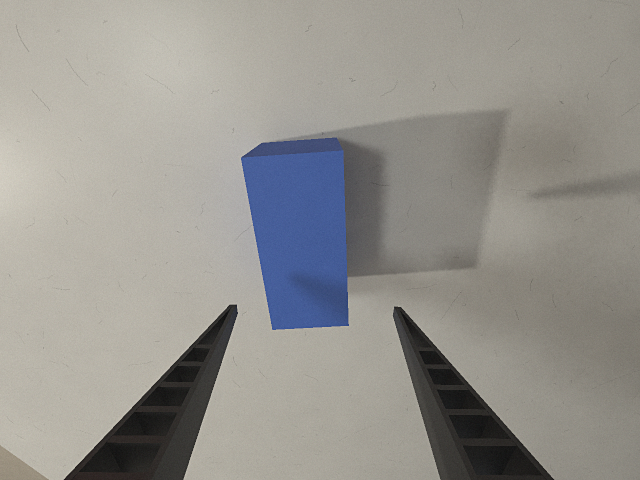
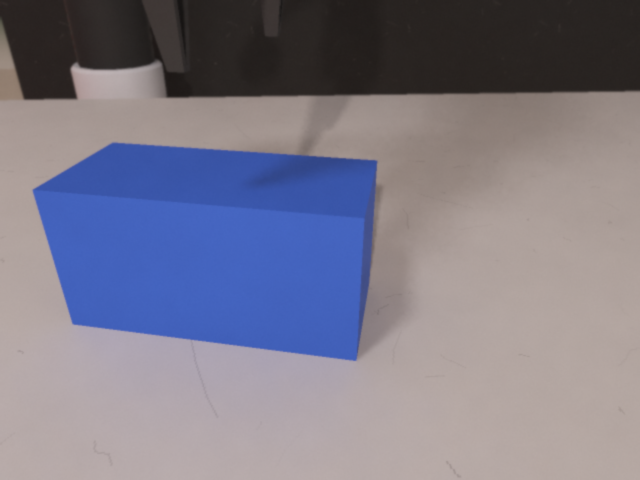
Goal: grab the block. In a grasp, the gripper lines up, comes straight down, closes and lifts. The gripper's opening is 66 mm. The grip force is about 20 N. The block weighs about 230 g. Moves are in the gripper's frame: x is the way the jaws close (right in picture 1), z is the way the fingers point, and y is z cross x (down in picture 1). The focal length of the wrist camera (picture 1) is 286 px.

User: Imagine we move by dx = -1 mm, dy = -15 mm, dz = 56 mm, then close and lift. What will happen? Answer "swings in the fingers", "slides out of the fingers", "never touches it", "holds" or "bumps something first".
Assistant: holds

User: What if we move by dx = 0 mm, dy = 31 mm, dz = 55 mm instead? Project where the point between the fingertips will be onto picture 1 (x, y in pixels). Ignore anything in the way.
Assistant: [315, 292]

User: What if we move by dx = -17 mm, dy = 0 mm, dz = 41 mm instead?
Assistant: [285, 260]

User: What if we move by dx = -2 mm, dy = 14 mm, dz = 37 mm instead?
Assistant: [311, 287]

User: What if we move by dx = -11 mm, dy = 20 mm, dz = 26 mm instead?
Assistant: [295, 308]
